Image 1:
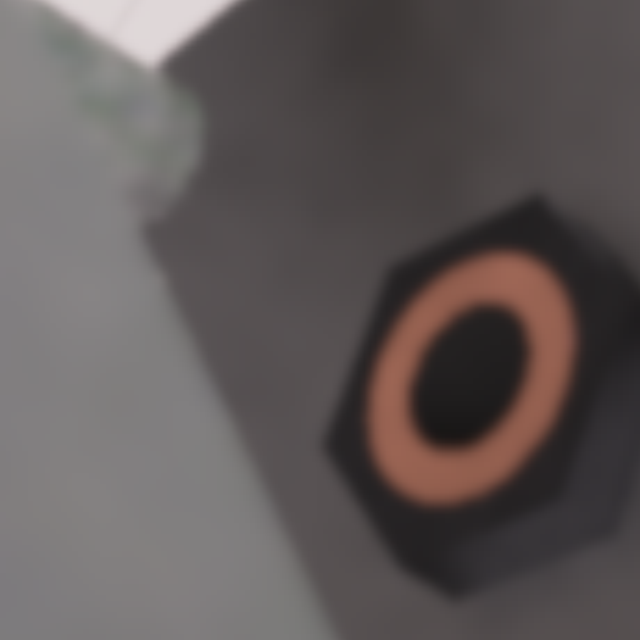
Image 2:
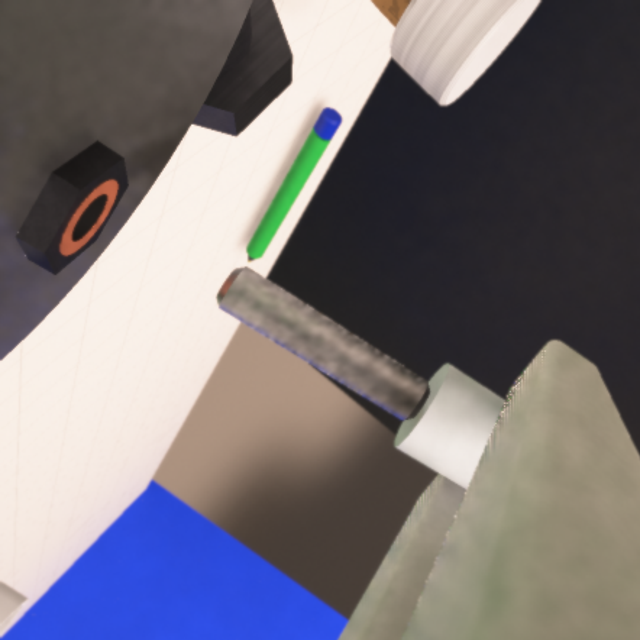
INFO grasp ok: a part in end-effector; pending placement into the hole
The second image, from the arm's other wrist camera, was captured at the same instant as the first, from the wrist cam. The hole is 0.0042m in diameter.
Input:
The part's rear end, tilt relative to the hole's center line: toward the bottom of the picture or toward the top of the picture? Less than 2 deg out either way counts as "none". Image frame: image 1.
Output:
none
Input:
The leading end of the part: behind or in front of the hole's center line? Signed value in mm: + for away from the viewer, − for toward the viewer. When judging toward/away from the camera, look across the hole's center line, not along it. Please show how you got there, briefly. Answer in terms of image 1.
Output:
Image 1: tip at [162, 169], hole at [469, 376]
Image 2: tip at [226, 283], hole at [89, 217]
Let g be the gap along the axis, d the offset away from image 1's camera, and s the offset downward in image 1
s ≈ -0.3 mm
In image 1 it looks 8.6 mm out along the axis: 0.77 g + 0.64 d = 8.6
In image 2 it looks -1.2 mm across the axis (down is positive): -0.87 d - 0.49 s = -1.2
Solving: g = 9.9 mm, d = 1.5 mm
So: 1.5
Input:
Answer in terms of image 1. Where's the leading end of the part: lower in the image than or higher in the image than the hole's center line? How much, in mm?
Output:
0.3 mm higher
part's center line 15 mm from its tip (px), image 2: [391, 385]
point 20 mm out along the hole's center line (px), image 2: [332, 367]
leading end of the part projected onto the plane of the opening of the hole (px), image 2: [102, 206]
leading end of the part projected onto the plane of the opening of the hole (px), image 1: [440, 342]
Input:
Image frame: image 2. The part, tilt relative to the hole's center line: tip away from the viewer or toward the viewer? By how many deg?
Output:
0 deg
